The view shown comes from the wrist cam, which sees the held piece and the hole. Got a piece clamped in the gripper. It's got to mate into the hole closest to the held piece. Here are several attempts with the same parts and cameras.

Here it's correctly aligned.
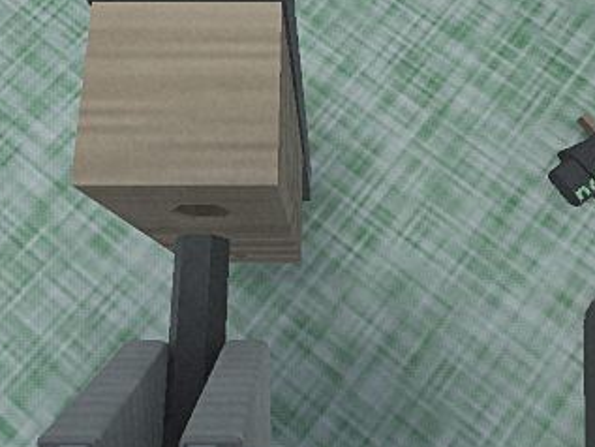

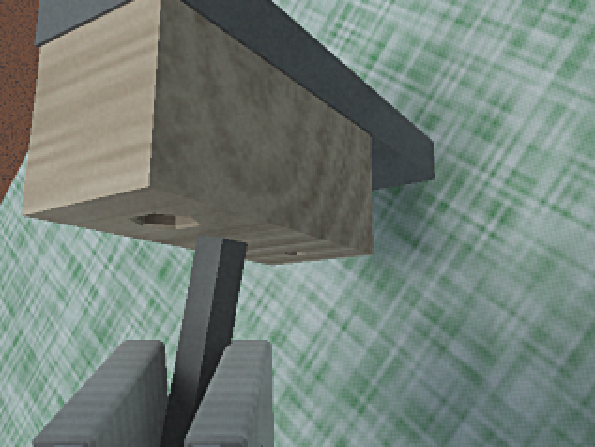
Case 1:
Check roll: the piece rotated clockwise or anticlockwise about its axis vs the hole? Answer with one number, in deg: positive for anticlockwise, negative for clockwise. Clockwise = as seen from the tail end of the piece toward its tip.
-14
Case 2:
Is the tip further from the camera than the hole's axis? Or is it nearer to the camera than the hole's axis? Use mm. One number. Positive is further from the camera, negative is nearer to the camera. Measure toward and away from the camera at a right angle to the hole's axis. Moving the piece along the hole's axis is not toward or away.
-4.1
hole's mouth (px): (165,221)

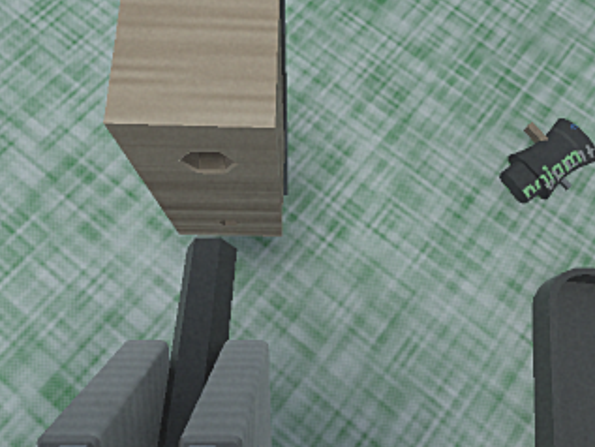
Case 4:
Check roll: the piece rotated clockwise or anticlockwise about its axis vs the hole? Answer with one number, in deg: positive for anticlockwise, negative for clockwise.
4
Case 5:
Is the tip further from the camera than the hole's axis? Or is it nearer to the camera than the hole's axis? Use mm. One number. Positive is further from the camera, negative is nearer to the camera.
-4.7
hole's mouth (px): (208,163)

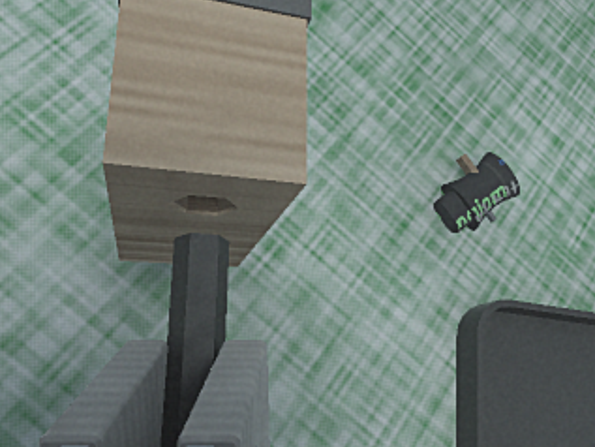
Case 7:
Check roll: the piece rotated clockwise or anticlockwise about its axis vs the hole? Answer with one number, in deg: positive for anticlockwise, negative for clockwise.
0
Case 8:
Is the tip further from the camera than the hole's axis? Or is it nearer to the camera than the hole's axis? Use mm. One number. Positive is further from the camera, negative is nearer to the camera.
0.1
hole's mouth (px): (204,206)
